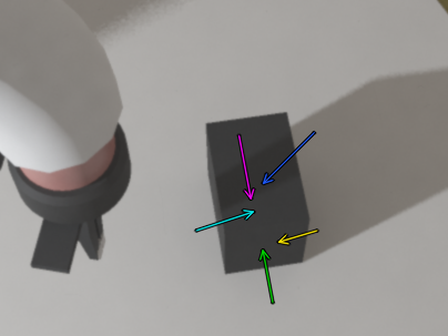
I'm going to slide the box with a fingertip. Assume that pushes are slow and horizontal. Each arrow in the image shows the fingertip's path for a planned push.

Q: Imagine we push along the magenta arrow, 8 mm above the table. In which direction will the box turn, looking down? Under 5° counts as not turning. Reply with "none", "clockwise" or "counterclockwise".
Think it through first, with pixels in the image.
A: The push goes from [239, 135] to [250, 198].
In the image, it goes mostly down.
The center of mass is at [255, 194]. Projected to the push's height, it's at [254, 213].
The push's line passes through the center of mass.
Pushing down, through the center of mass, slides it with almost no turn.
Answer: none
